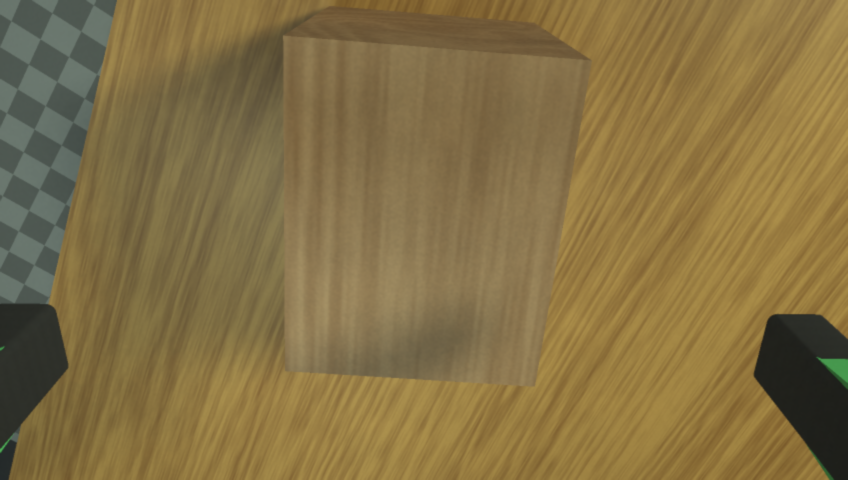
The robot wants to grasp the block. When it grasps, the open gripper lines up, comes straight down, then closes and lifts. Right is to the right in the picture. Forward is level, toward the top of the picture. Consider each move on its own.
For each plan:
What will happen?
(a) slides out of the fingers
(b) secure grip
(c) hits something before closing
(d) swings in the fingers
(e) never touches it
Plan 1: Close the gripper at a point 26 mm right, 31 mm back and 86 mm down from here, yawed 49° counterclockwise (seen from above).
a
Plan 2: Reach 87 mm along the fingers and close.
b
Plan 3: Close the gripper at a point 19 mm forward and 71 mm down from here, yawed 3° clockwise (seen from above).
b
